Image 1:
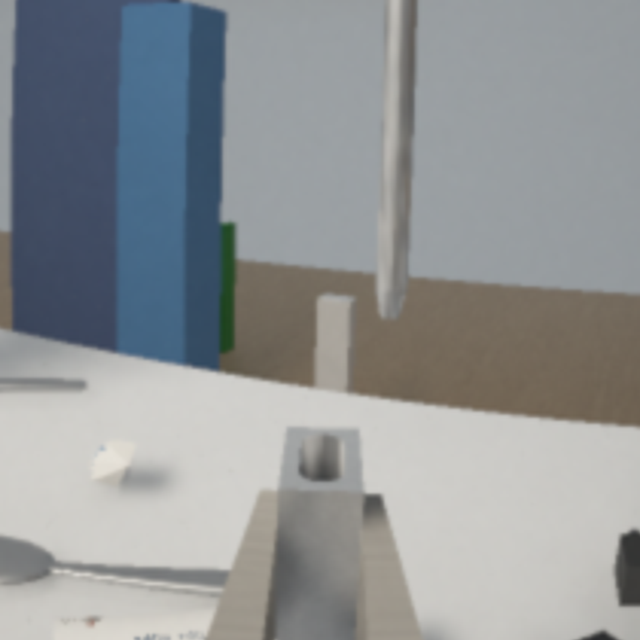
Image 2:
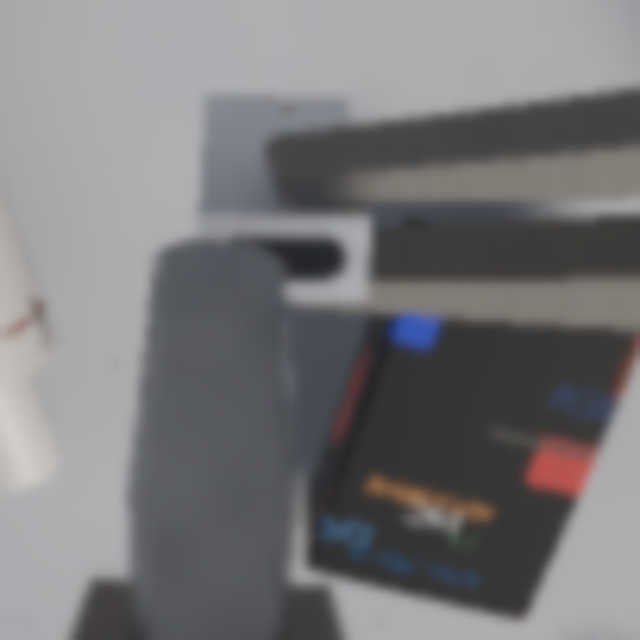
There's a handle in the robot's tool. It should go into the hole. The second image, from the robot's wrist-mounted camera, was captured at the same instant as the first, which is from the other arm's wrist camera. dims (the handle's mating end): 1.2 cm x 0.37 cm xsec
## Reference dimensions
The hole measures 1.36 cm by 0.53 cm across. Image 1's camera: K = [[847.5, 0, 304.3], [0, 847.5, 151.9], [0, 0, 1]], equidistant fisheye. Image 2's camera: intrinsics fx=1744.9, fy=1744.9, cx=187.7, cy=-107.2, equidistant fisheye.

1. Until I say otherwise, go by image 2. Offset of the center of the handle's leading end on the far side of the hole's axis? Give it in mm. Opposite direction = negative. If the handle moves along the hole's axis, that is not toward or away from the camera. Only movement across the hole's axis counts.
-8

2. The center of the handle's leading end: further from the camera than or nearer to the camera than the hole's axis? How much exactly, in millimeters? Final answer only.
nearer, 8 mm

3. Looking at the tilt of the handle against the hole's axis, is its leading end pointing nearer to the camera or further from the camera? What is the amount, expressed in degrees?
0°

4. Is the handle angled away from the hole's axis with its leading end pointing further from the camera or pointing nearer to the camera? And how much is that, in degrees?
0°
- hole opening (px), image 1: (322, 456)
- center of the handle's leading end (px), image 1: (390, 311)
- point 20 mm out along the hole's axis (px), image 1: (327, 297)
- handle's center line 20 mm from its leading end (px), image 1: (396, 148)
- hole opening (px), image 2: (283, 258)
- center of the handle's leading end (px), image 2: (219, 250)
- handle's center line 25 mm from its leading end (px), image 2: (216, 370)
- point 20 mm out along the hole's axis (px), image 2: (288, 340)
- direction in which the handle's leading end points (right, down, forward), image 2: [0.03, -0.19, 0.98]
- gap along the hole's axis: 17 mm
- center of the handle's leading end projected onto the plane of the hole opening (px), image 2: (220, 187)
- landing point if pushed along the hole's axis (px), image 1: (383, 436)

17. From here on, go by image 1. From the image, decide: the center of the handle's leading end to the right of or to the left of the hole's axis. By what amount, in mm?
right, 7 mm

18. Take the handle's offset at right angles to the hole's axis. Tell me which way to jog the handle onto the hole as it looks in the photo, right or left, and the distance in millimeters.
Left, 7 millimeters
